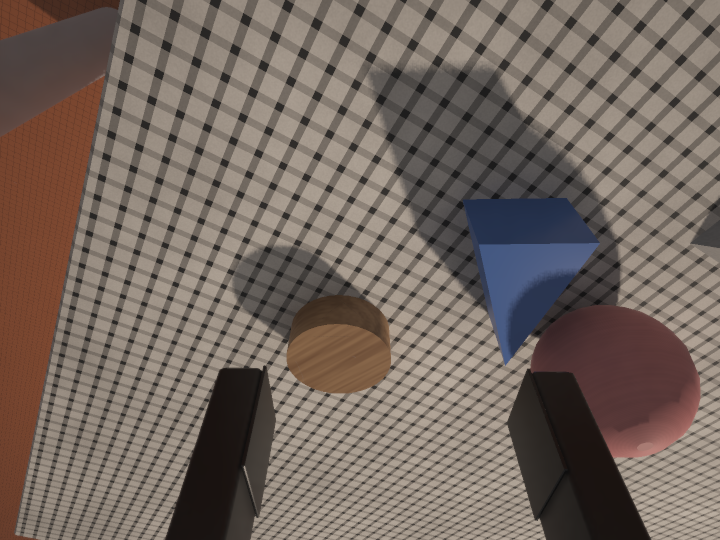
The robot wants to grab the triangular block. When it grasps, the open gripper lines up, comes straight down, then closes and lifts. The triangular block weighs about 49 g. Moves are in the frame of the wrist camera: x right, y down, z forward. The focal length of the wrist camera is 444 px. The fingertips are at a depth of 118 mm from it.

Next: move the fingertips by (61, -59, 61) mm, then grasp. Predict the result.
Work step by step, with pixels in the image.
Open fingertips: (453, 204) and (613, 207)
Their height above the table: 14 mm
Way in: clear.
The fingers overlap it by 20 mm from their tips.
Width at the pads: 44 mm
Once gripped, the pads press on it head-on.
Weight: about 49 g
Center of mass: (514, 265), 22 mm horizontally from the middle of where it's gripped
The pads can hold that.
Answer: It's held firmly, and lifts cleanly.
